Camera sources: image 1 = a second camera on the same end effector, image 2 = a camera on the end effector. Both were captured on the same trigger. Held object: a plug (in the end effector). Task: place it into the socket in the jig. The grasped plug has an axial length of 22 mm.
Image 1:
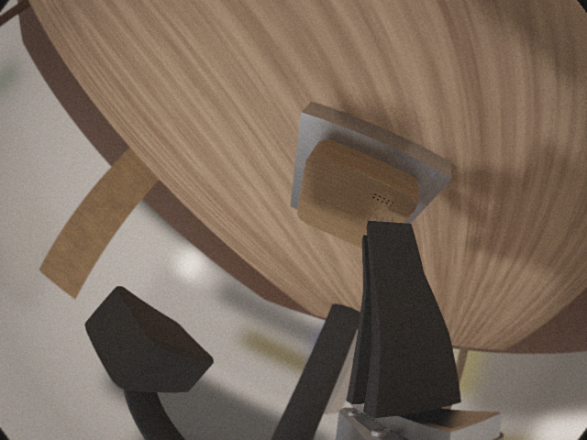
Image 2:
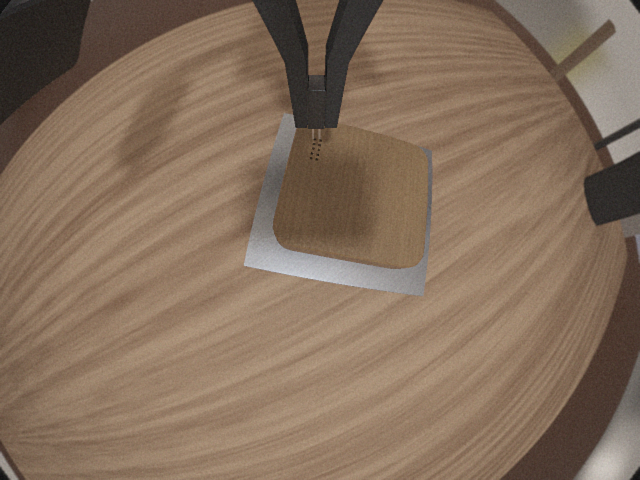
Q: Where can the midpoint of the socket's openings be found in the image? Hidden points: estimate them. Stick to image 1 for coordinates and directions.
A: (383, 200)
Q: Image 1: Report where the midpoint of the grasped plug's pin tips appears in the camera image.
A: (382, 217)
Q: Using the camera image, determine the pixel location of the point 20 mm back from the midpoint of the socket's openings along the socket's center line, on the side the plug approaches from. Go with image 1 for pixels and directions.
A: (374, 231)
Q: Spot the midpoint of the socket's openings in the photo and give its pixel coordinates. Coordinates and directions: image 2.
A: (315, 149)
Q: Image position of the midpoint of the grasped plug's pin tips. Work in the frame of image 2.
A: (316, 130)
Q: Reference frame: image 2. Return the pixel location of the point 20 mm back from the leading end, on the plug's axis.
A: (316, 87)
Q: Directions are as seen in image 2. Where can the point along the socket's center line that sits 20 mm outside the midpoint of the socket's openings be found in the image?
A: (321, 122)
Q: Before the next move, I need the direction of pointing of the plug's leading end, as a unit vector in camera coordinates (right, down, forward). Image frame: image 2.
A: [-0.02, 0.47, 0.88]
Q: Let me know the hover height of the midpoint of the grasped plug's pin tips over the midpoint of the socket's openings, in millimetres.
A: 11.9 mm
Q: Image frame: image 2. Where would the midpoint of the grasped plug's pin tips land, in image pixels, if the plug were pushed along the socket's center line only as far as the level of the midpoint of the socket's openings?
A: (313, 145)
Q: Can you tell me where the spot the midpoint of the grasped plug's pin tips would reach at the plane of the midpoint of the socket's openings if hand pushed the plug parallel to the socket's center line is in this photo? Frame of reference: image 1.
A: (386, 200)
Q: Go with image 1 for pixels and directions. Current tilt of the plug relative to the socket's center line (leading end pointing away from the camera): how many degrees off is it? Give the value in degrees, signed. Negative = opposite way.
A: 4
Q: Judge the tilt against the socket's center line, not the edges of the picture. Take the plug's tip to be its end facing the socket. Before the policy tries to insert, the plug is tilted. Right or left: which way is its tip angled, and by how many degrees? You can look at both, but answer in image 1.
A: Left, 19 degrees
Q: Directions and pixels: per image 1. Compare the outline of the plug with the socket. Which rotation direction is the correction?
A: Clockwise
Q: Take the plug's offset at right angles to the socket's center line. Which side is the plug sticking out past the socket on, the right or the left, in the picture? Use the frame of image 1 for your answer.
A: right
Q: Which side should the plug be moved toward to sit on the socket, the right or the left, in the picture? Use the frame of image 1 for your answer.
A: left
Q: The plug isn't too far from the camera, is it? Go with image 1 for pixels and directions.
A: No, it isn't.
